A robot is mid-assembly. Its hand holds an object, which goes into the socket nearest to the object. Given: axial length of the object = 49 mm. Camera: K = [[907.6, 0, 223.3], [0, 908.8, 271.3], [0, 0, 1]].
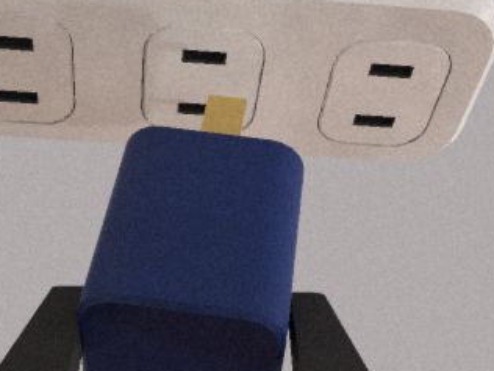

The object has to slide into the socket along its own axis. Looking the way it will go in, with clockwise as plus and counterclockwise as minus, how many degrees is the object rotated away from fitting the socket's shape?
-3°
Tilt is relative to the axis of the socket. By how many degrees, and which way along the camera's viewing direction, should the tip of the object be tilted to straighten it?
6° toward the camera
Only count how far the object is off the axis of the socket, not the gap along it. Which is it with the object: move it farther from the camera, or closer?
Move it farther from the camera, 2.7 mm.
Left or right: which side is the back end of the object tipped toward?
Left
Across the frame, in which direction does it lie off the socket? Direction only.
right
